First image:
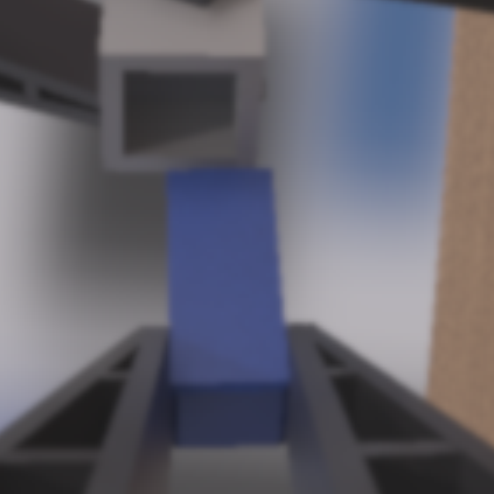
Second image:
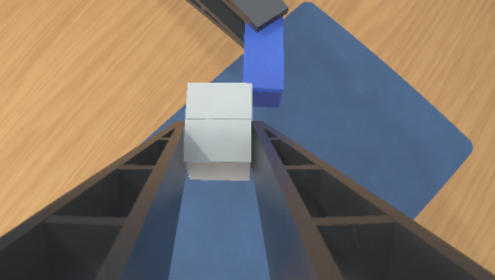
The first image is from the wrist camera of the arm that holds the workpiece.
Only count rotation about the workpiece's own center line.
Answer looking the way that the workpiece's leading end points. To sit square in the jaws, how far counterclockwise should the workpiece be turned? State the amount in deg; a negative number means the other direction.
1

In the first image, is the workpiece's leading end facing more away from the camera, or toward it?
Away
